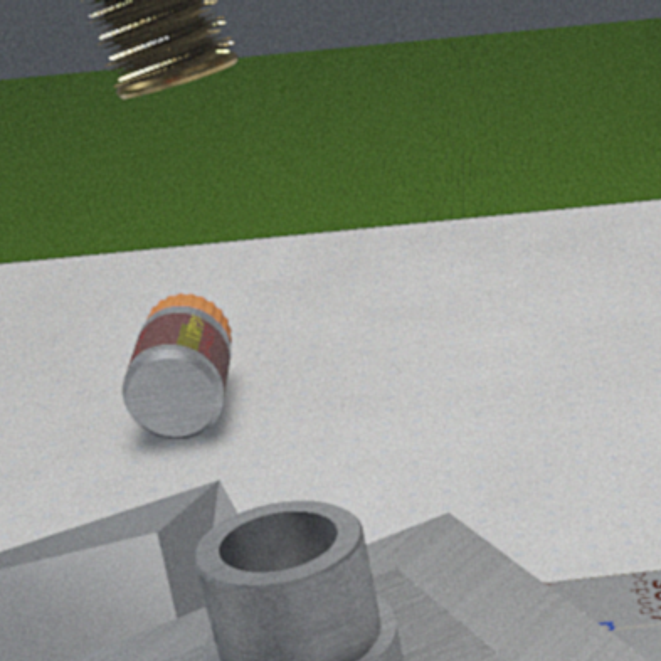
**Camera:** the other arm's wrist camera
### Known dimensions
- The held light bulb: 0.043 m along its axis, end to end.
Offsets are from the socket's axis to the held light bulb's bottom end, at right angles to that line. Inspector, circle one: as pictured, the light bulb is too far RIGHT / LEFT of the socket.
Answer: Right
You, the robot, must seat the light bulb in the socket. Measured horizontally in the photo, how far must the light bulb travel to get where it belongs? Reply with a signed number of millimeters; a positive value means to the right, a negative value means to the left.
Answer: -0.7 mm
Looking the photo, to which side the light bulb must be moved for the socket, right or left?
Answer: Left
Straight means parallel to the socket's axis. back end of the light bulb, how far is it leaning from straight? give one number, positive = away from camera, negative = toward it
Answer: +8°
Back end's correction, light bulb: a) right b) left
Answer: a
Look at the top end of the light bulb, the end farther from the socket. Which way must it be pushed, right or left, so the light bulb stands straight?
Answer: Right
